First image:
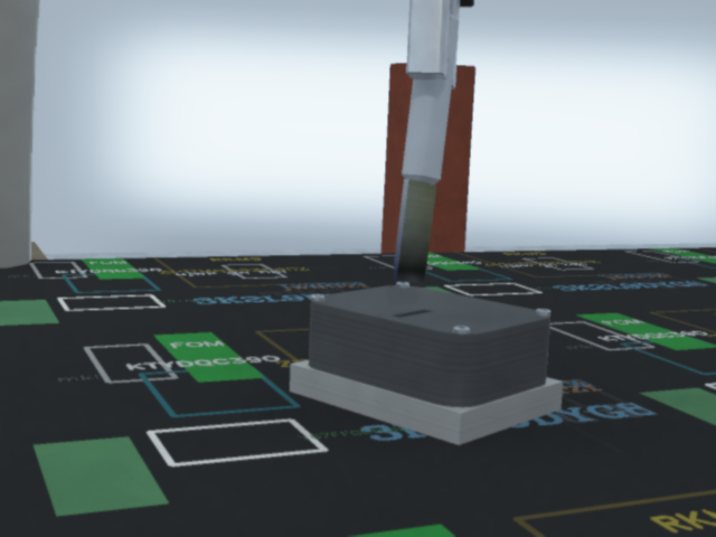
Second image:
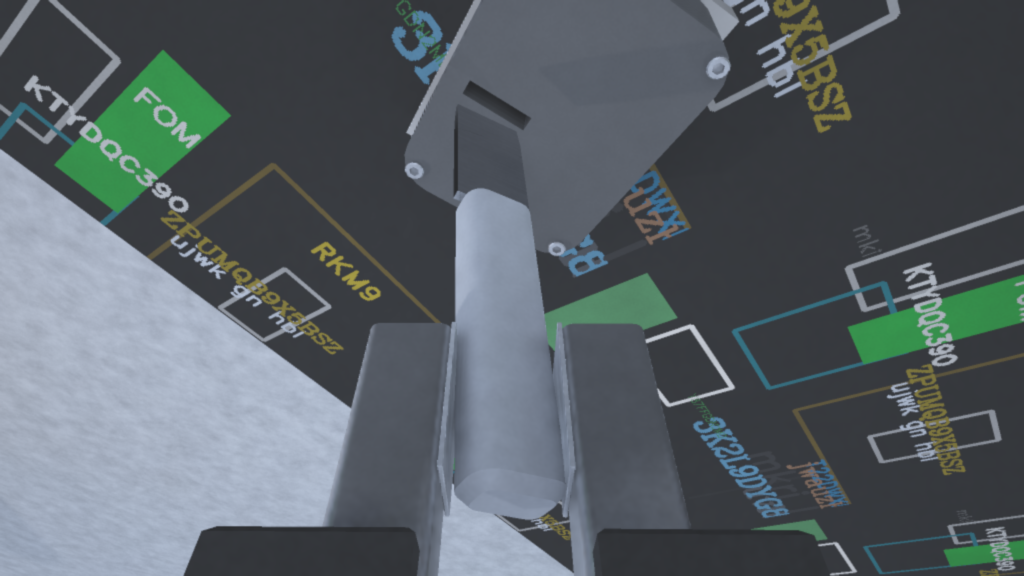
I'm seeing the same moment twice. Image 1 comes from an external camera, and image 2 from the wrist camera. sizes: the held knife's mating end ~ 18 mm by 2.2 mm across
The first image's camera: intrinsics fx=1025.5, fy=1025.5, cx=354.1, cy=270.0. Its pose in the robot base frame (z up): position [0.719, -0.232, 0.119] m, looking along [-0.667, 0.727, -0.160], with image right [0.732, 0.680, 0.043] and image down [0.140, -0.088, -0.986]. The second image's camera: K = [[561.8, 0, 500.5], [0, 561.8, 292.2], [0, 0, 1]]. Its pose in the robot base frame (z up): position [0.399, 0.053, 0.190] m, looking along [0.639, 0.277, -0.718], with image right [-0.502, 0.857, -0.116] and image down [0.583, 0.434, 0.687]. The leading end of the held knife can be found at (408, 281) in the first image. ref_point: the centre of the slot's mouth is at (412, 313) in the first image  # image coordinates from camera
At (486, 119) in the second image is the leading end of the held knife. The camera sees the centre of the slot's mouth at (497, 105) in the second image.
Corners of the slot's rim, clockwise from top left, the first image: (391, 315), (424, 309), (433, 311), (400, 317)
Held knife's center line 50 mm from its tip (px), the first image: (424, 153)
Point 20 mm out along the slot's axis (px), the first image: (415, 262)
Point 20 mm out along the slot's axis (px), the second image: (488, 140)
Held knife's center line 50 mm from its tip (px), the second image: (495, 243)
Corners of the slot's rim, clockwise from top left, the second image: (469, 80), (531, 118), (523, 130), (462, 93)
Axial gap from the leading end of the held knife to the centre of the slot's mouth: 12.6 mm
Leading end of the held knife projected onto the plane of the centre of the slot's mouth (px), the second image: (492, 98)
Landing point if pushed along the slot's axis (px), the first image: (407, 313)
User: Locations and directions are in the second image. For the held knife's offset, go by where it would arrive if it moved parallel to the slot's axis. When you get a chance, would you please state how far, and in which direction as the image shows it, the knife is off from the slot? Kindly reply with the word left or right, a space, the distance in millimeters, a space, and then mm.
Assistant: left 1.7 mm
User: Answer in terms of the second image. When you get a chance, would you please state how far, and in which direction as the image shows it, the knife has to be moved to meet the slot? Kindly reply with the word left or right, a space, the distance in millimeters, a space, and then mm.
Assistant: right 1.7 mm
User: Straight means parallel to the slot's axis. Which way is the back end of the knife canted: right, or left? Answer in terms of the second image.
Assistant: It's canted right.
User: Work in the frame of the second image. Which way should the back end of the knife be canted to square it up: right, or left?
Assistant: It should be canted left.
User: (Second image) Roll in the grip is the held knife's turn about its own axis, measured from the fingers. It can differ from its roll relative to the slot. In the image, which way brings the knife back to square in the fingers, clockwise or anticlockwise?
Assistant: anticlockwise
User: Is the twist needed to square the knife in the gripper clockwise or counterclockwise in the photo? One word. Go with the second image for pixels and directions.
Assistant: counterclockwise
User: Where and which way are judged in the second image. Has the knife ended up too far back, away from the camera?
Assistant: No
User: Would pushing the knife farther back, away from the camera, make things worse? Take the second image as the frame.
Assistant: No
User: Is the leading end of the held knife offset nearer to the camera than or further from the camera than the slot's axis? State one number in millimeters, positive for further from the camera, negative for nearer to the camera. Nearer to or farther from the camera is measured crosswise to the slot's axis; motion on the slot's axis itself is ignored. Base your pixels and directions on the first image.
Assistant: -0.9
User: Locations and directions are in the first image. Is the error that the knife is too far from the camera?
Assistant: No
